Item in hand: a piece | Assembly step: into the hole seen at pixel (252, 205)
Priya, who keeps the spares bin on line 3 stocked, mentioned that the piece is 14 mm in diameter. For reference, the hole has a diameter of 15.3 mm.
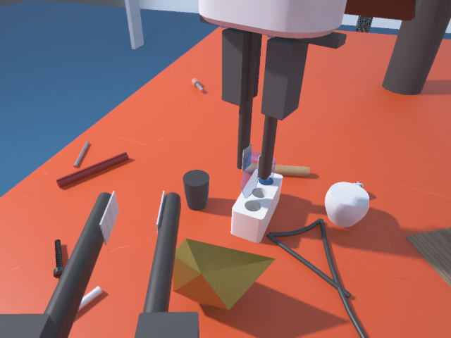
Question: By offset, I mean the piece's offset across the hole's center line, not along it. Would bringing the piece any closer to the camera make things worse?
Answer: No
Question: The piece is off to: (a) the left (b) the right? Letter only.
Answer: a
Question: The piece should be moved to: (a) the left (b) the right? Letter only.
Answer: b
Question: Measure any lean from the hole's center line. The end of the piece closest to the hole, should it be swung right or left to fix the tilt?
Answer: It should be swung right.
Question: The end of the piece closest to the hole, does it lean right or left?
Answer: It leans left.
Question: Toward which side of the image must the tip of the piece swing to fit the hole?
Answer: Right
